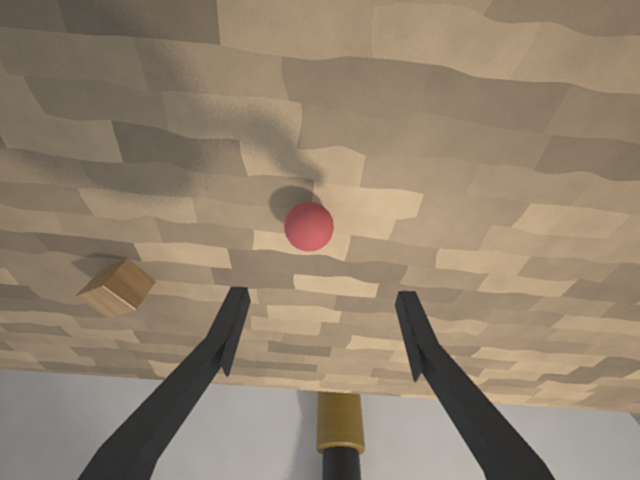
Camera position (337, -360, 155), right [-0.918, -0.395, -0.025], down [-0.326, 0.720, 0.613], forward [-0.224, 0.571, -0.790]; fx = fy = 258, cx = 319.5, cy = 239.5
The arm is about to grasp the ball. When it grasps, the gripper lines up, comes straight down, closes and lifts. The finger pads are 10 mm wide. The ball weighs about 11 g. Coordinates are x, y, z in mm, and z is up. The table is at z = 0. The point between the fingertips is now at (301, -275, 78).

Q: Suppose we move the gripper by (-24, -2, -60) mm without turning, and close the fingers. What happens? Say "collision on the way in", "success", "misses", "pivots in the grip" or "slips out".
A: collision on the way in

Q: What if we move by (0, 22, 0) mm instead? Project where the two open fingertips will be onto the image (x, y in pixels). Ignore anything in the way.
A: (239, 320) and (371, 323)

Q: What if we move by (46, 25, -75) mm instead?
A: (202, 214) and (297, 215)
